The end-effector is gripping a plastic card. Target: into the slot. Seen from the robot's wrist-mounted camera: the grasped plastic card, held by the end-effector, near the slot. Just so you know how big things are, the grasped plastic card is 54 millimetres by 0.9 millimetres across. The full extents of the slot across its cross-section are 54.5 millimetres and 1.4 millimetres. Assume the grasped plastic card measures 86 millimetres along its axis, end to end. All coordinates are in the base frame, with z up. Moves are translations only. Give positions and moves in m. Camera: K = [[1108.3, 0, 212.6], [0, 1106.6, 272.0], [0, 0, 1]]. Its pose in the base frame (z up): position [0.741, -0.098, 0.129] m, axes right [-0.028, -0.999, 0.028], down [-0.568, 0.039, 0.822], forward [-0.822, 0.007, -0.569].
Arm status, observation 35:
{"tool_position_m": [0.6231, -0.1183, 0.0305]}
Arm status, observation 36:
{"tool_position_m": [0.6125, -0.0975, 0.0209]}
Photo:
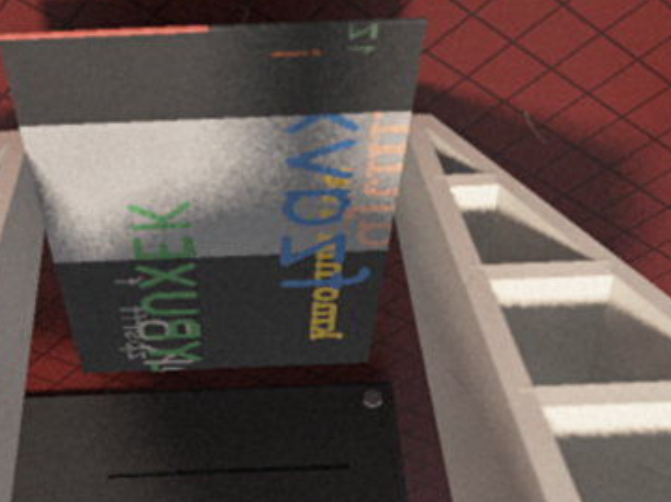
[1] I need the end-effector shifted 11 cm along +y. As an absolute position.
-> [0.6125, 0.0125, 0.0209]

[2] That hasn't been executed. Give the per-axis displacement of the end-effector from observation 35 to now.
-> [-0.0106, 0.0208, -0.0096]
